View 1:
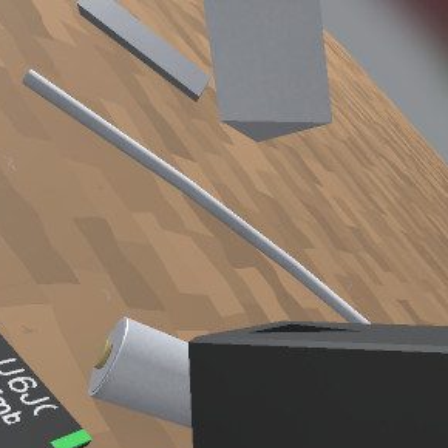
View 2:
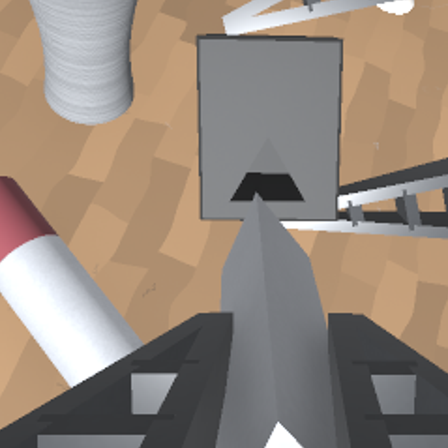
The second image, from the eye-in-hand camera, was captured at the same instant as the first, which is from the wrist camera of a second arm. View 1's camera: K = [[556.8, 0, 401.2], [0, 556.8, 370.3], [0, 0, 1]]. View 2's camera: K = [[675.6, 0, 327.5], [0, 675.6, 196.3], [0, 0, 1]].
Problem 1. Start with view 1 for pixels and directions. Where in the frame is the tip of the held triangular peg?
(270, 129)
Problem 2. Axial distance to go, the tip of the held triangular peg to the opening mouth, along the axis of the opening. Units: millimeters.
26.6 mm
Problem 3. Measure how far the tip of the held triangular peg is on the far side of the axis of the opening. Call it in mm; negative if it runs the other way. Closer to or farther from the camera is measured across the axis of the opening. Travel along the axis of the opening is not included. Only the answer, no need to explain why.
+1.8
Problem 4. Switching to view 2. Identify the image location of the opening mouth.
(267, 180)
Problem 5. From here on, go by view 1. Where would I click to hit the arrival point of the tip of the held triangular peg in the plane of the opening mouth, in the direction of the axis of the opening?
(274, 327)
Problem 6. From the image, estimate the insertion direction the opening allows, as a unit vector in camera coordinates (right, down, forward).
[-0.02, 0.99, 0.16]
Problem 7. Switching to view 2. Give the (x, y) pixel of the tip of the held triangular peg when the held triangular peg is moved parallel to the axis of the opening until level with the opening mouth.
(266, 199)
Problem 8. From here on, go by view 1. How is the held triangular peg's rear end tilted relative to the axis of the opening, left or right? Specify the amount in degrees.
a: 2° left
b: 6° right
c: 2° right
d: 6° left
d
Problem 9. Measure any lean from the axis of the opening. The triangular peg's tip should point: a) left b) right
a
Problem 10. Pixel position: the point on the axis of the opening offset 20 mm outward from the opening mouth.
(299, 179)
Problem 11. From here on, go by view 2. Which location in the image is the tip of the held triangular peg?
(262, 240)
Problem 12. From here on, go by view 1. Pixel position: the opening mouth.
(301, 328)
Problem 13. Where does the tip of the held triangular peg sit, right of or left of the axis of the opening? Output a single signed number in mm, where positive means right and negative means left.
-3.6
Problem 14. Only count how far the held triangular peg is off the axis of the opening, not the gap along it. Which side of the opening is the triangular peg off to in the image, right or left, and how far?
Left, 3.6 mm
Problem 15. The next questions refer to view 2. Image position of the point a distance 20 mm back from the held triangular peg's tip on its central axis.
(268, 298)
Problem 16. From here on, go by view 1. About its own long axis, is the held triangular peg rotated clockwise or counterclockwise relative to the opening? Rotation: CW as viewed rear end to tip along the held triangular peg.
counterclockwise
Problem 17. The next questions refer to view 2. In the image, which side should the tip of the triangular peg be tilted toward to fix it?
Right
